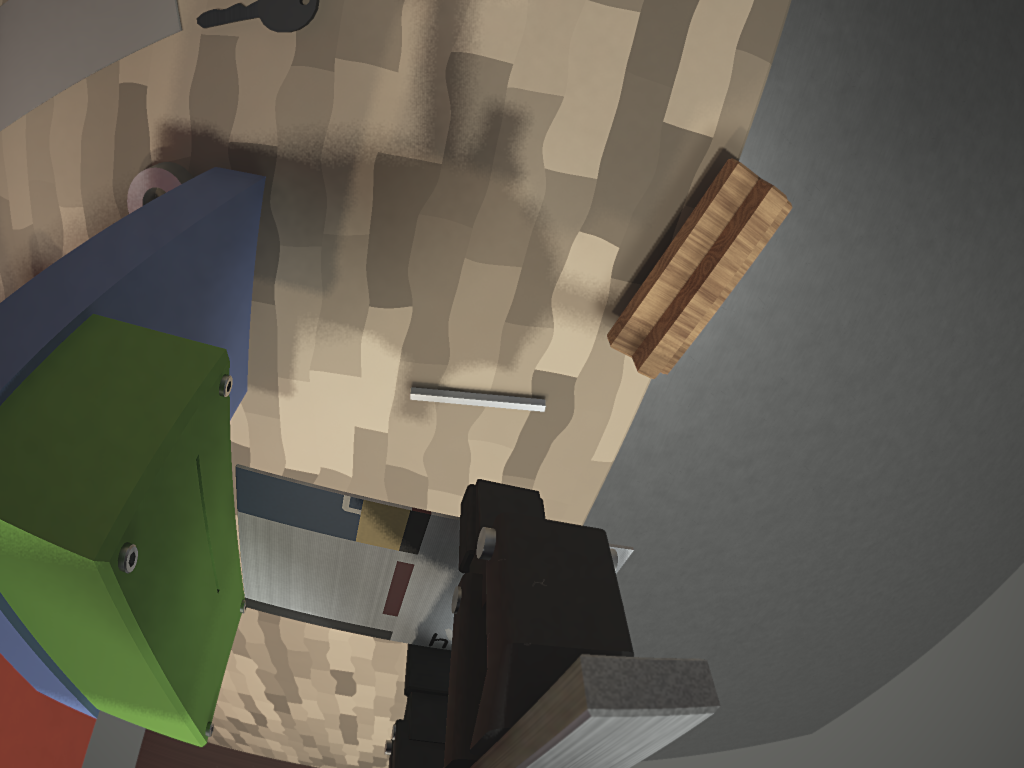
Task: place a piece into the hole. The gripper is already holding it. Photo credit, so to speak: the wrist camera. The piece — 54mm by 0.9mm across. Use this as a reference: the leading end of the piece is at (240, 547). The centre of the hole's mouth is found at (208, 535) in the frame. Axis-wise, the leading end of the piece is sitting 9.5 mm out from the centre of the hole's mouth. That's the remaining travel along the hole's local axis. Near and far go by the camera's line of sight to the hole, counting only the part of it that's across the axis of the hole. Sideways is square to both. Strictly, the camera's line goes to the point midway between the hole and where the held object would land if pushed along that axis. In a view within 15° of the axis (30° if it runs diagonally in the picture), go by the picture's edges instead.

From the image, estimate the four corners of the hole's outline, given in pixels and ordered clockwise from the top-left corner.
(199, 456), (219, 588), (217, 592), (196, 461)
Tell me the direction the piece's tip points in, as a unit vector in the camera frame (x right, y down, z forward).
[-0.95, -0.24, -0.22]
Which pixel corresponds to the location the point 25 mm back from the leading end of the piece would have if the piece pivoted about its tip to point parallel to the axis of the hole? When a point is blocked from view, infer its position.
(342, 573)
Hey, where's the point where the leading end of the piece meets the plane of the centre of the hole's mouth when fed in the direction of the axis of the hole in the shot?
(203, 536)
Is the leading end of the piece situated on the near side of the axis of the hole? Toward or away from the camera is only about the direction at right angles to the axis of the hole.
Yes
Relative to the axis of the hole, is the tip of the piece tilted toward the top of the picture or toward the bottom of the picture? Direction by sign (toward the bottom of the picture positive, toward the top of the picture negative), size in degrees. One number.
0.0
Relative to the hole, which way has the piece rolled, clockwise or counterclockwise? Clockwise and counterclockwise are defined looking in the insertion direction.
Clockwise
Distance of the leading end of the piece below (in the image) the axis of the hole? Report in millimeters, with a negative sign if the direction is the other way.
+0.6
